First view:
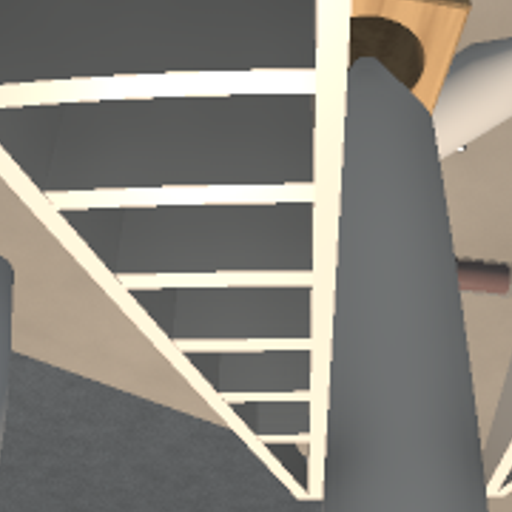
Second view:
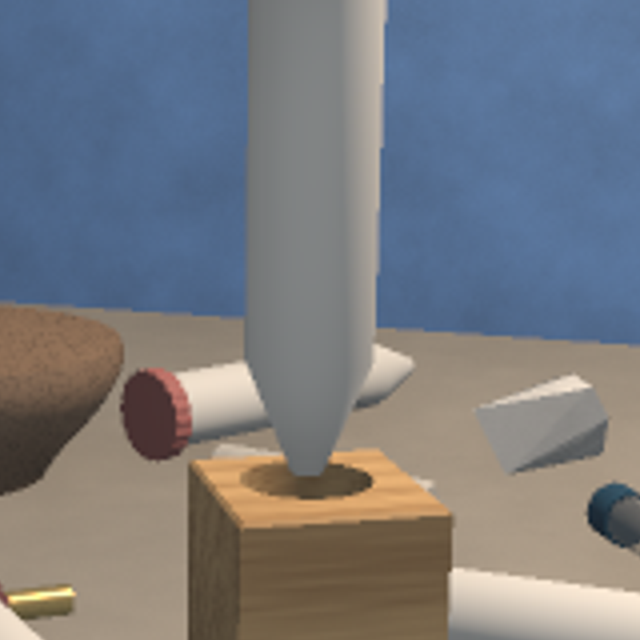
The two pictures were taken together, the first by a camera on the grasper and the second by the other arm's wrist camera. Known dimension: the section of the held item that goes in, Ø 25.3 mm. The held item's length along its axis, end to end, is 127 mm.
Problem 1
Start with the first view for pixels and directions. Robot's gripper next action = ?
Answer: It's lined up and straight, so slide it straight in.
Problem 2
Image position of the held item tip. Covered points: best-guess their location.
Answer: (366, 67)
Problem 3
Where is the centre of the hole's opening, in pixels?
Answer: (366, 63)
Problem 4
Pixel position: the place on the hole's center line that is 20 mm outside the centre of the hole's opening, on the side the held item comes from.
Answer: (371, 120)
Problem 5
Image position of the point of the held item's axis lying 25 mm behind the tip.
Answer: (374, 140)
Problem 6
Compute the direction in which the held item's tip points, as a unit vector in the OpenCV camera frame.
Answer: [-0.02, -0.87, 0.49]
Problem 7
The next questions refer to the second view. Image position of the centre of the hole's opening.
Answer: (306, 479)
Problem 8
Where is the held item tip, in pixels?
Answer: (306, 472)
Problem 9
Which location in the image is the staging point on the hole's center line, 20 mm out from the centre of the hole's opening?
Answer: (308, 381)
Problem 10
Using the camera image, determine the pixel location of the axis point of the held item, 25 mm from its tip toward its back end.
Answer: (309, 348)
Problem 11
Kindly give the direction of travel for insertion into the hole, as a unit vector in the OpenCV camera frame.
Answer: [-0.03, 0.96, 0.26]
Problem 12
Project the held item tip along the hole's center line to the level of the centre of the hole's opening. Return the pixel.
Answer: (306, 479)
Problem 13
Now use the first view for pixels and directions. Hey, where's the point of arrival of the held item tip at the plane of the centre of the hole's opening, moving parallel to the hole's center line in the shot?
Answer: (366, 63)
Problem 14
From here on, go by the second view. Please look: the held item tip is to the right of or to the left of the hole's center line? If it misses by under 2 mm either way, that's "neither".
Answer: neither
